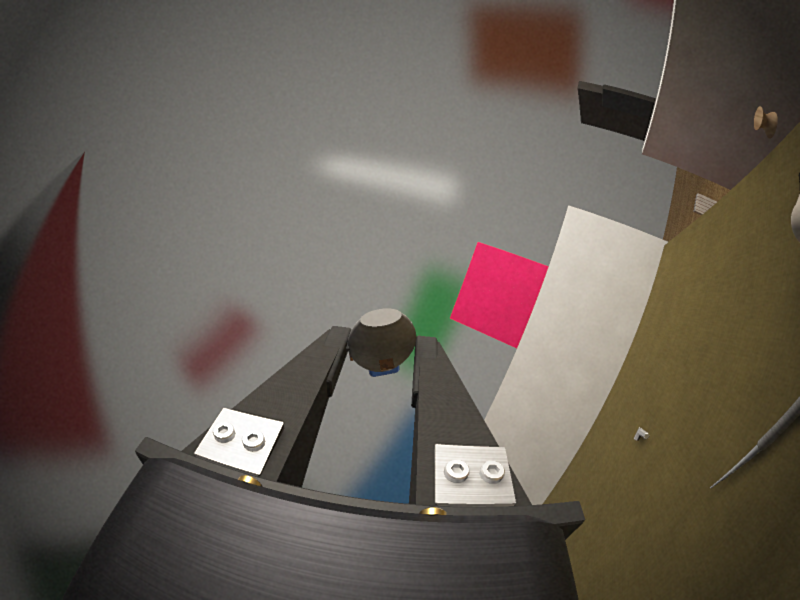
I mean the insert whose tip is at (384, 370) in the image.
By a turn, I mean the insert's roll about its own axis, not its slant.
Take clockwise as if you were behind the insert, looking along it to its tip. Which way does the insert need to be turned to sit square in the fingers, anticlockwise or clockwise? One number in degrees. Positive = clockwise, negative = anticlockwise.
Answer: 18
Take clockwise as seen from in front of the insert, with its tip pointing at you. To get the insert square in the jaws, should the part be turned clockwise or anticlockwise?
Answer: Anticlockwise
